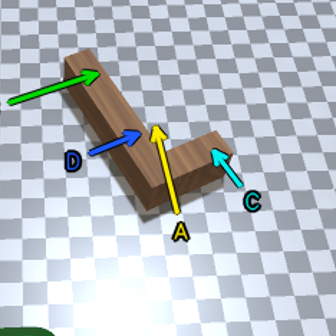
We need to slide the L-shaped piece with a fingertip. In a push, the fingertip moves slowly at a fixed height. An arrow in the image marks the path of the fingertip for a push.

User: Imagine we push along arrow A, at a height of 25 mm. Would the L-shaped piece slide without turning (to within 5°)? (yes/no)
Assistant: no
